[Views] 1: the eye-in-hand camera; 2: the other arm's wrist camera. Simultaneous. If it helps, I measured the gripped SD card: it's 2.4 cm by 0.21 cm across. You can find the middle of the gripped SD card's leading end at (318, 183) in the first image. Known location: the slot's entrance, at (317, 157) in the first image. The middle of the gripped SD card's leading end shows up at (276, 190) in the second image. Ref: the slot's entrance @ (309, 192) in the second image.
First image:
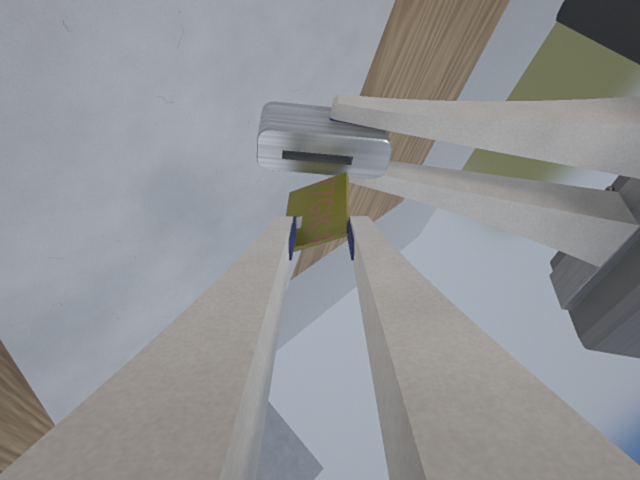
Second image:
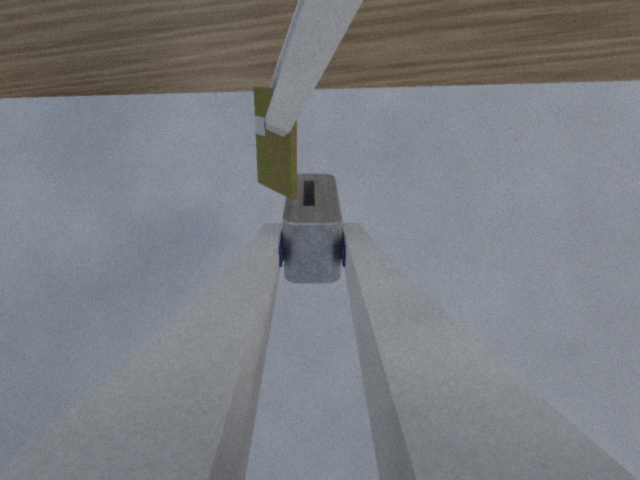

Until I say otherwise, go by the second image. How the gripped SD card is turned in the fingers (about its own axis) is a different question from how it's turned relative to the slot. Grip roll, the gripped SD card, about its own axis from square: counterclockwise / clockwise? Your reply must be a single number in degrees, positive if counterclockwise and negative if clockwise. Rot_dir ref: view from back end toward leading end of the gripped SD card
25

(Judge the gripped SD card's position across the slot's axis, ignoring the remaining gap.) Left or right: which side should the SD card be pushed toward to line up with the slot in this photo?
right

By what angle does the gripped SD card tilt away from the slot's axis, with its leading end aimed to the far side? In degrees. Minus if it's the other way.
-4

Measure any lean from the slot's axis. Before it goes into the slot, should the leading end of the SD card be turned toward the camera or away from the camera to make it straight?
away

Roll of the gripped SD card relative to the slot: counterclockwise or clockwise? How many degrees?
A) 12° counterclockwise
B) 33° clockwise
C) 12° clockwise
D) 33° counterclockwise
D

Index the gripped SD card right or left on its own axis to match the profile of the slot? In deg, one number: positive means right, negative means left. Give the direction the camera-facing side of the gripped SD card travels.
-33
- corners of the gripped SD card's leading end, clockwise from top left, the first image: (289, 191), (346, 171), (348, 175), (292, 195)
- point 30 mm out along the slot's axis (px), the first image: (318, 213)
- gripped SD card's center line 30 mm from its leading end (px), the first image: (313, 240)
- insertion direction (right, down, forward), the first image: [0.00, -0.72, 0.70]
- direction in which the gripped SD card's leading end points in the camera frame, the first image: [0.06, -0.71, 0.70]
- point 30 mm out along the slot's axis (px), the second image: (308, 99)
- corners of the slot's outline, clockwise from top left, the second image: (304, 180), (314, 180), (314, 206), (302, 206)
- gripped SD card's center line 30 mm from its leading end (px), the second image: (273, 94)
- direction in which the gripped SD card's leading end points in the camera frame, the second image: [-0.01, 0.92, 0.38]
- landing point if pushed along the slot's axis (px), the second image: (276, 193)
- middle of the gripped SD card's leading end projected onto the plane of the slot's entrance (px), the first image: (318, 181)
